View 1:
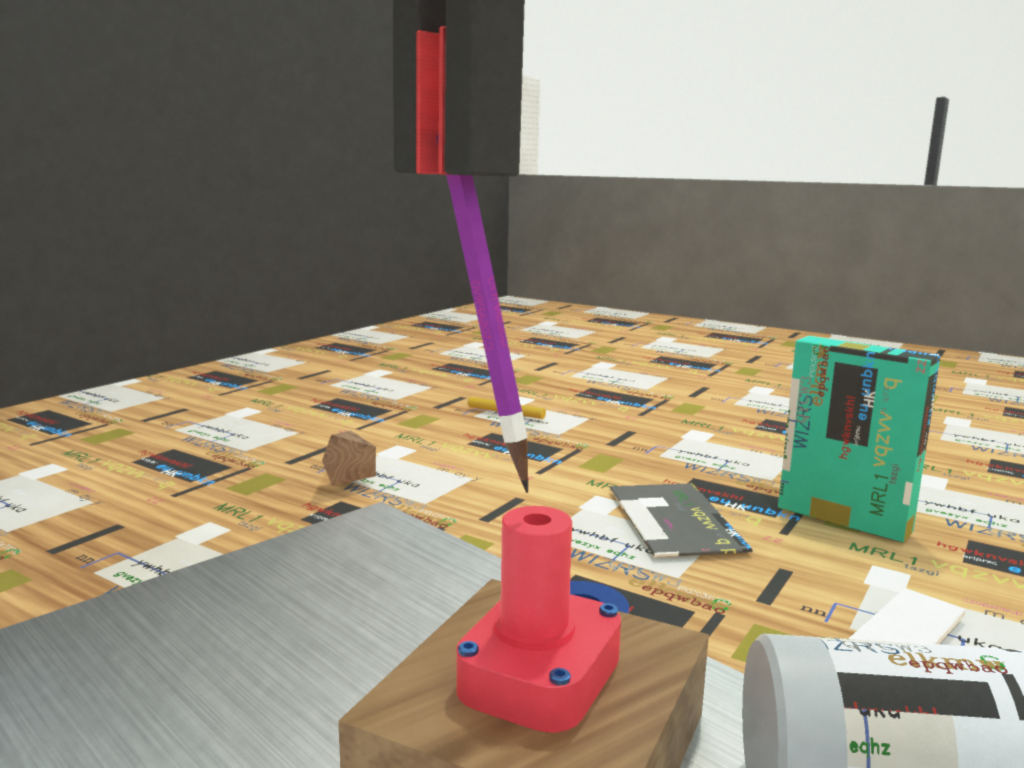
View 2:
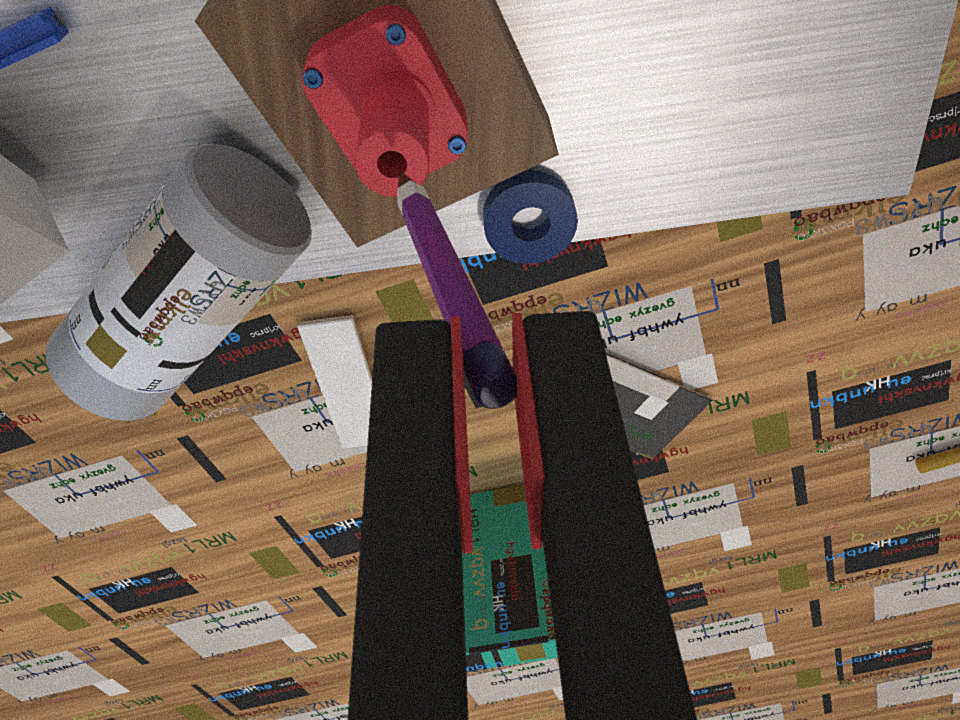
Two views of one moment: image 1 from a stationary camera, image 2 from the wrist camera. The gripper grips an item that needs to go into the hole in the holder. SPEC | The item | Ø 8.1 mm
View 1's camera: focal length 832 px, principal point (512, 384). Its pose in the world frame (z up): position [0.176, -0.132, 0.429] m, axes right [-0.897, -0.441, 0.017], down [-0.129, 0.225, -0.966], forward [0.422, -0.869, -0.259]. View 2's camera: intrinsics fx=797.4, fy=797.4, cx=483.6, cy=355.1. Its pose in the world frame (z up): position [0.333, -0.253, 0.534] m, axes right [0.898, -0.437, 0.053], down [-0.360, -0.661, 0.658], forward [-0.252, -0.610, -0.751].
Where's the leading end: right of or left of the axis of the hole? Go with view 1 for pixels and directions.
Left

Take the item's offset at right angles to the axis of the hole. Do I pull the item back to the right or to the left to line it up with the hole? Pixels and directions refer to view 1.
right

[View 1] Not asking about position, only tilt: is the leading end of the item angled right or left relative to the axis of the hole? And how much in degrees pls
Right, 13 degrees

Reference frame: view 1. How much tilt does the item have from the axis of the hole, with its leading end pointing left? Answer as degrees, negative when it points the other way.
-13

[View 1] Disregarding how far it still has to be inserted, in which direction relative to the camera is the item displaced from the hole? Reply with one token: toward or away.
away

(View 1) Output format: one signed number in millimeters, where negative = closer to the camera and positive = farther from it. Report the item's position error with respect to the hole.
0.9

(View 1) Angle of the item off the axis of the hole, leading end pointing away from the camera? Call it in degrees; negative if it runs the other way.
-4
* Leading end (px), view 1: (527, 492)
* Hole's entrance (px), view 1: (537, 519)
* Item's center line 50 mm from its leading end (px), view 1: (492, 331)
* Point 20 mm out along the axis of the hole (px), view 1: (538, 457)
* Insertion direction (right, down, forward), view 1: [-0.02, 0.97, 0.26]
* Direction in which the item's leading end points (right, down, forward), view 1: [0.20, 0.96, 0.19]
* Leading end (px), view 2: (400, 172)
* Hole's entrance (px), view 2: (392, 164)
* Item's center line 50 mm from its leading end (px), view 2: (434, 248)
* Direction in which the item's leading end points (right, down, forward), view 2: [-0.24, -0.53, 0.81]
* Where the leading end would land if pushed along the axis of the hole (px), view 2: (401, 158)
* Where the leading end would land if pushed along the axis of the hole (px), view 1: (526, 517)

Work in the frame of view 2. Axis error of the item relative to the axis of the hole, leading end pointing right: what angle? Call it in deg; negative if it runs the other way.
-10
